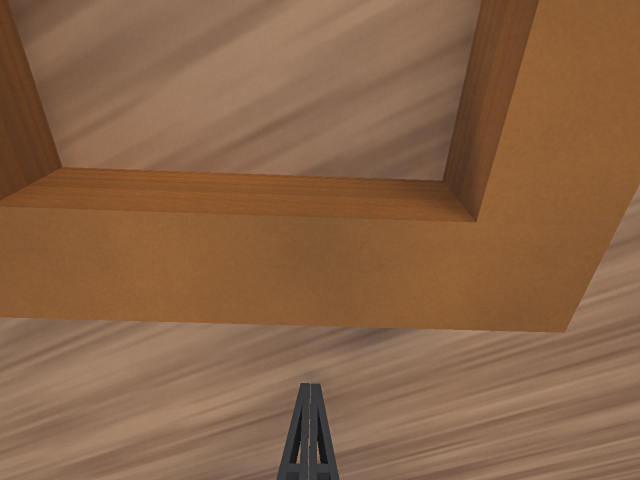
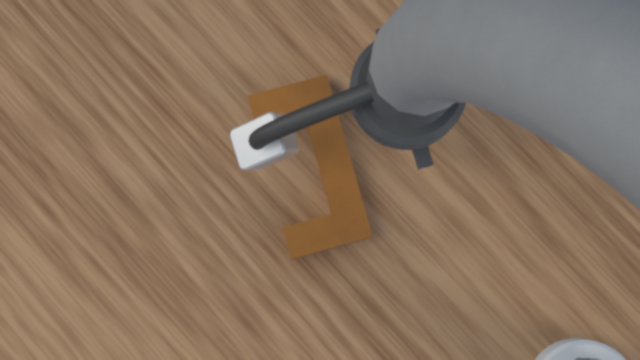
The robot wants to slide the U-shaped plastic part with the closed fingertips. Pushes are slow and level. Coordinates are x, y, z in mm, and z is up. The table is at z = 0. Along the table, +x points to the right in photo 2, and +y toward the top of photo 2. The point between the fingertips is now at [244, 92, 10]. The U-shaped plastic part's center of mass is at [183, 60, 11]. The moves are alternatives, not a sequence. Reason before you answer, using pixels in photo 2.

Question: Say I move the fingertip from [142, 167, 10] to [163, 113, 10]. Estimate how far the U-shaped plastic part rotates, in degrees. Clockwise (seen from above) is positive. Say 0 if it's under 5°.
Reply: Center of mass: [318, 164]
Path: [272, 45] to [295, 104]
Looking along the push, its line passes 1 mm left of the center of mass.
That leaves almost no lever to turn it.
Answer: 0

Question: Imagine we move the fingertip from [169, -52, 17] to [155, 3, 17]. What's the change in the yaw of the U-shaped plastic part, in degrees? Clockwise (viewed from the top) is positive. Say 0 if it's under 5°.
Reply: Center of mass: [318, 164]
Path: [301, 295] to [285, 230]
Looking along the push, its line passes 40 mm left of the center of mass.
Pushing on the left turns it clockwise.
Answer: 7
